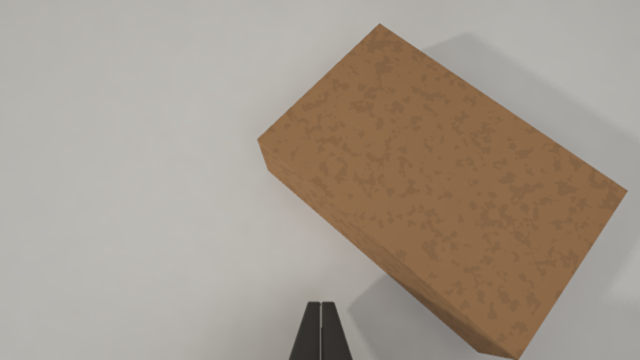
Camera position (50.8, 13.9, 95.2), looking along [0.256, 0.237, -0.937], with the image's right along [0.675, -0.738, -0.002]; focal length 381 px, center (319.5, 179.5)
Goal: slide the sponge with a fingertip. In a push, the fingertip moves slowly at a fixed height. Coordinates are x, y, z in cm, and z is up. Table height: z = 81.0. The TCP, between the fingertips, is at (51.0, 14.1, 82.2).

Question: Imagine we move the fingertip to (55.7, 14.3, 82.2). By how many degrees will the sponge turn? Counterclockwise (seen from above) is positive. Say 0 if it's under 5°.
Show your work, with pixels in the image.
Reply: The push goes from (321, 311) to (407, 203).
In the image, it goes mostly up.
The center of mass is at (426, 179).
The push's line passes through the center of mass.
Pushing up, through the center of mass, slides it with almost no turn.
Answer: 0

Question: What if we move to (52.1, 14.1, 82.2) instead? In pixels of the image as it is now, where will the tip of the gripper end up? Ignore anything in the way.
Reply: (344, 283)

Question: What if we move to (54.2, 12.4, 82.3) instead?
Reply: (425, 272)
